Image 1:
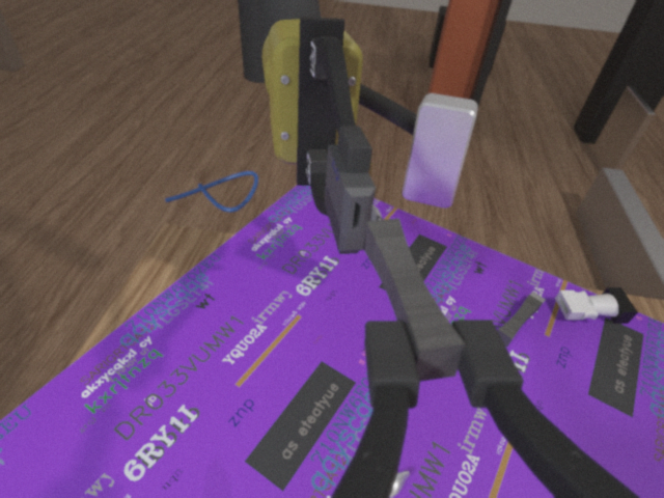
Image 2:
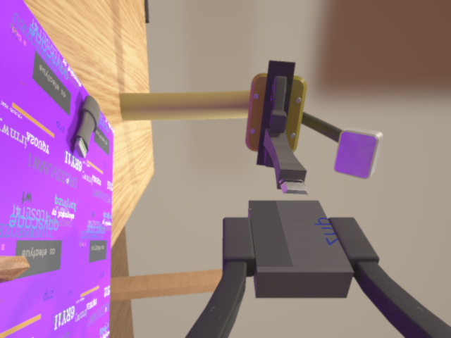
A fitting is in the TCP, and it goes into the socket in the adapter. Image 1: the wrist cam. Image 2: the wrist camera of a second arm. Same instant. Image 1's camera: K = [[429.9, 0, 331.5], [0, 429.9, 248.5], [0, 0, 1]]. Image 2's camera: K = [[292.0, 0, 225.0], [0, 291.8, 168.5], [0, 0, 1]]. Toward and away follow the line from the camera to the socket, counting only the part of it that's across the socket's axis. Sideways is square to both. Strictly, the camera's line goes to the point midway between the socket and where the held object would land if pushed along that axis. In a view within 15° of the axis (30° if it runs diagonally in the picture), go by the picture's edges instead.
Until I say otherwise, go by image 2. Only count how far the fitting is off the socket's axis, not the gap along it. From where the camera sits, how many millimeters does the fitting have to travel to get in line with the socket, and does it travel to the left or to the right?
5 mm, to the left

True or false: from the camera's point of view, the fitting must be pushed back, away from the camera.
True
